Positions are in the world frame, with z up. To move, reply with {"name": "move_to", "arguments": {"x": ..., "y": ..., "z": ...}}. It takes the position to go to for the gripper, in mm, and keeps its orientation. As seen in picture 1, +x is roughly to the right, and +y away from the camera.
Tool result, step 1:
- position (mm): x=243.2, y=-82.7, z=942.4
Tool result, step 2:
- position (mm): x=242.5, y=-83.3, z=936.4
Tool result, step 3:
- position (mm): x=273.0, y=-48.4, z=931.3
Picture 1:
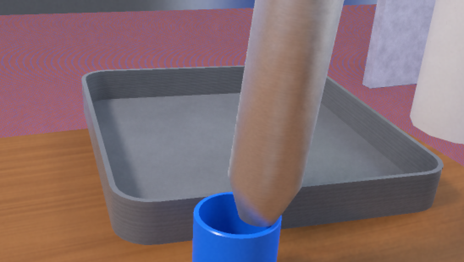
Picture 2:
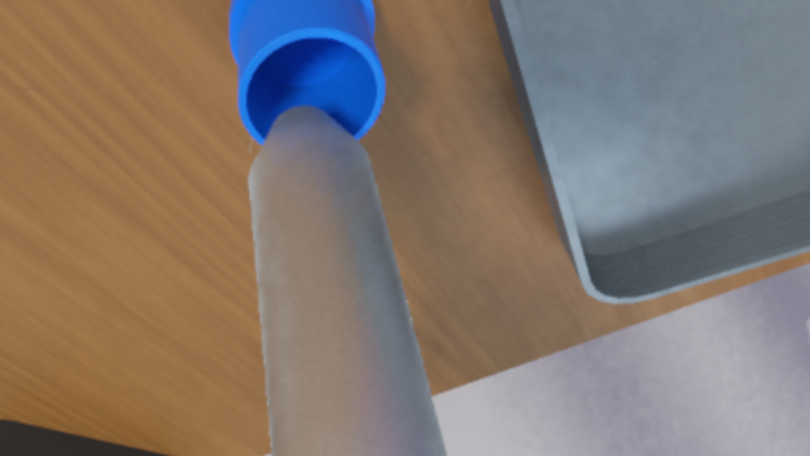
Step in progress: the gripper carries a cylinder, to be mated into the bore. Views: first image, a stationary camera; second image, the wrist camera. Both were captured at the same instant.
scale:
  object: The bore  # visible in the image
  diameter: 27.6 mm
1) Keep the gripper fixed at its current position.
{"name": "move_to", "arguments": {"x": 273.0, "y": -48.4, "z": 931.3}}
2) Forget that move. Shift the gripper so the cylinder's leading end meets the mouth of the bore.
{"name": "move_to", "arguments": {"x": 265.9, "y": -46.3, "z": 930.6}}
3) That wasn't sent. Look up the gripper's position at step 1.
x=243.2, y=-82.7, z=942.4
